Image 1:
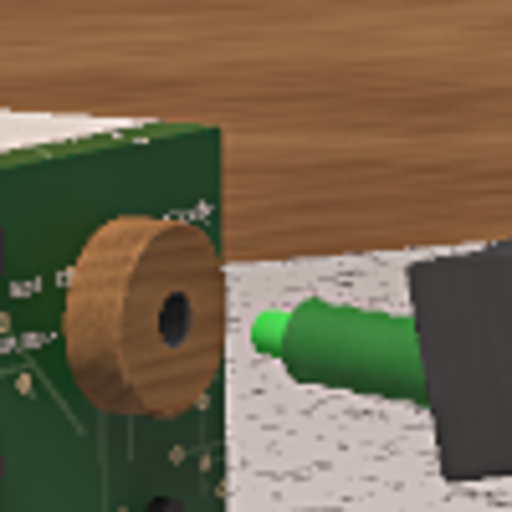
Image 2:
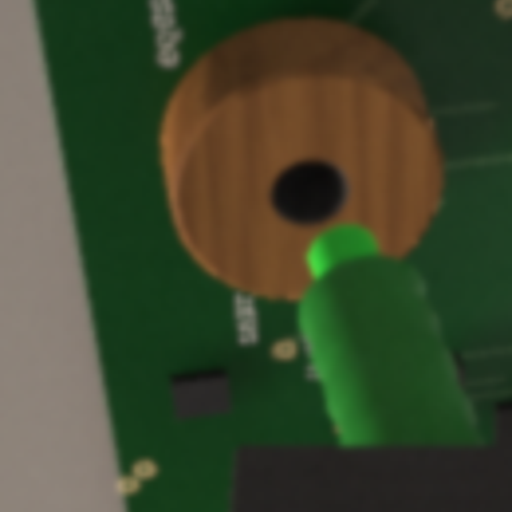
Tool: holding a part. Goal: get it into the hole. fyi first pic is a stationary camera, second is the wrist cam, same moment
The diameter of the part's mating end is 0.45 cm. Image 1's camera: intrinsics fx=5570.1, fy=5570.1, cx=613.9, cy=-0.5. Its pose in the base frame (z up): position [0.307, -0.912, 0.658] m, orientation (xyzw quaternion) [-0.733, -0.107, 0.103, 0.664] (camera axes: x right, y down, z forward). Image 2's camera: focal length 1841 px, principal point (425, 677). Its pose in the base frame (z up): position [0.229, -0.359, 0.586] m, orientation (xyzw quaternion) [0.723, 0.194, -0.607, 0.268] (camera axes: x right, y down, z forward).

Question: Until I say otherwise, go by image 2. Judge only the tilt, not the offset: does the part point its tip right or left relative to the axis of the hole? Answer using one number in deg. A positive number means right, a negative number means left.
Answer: -4
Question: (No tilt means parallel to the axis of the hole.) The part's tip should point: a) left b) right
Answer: b
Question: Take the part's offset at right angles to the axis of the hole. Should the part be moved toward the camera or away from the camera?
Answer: away from the camera
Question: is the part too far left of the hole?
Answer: no
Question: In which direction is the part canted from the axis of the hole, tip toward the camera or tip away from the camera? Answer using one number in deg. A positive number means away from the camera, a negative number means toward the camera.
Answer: -5
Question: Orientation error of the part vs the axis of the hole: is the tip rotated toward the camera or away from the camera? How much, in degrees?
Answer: Toward, 5 degrees
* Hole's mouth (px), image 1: (175, 319)
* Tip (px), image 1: (264, 331)
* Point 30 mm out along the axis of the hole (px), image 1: (436, 342)
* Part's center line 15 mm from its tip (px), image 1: (388, 356)
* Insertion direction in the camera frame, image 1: [-0.86, -0.04, 0.50]
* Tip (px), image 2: (342, 249)
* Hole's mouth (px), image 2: (309, 193)
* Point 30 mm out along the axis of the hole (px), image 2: (387, 498)
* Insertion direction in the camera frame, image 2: [-0.19, -0.77, 0.61]
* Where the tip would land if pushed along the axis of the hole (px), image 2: (320, 167)
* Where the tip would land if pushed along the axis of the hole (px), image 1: (187, 325)
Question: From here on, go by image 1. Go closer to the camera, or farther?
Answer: Closer.
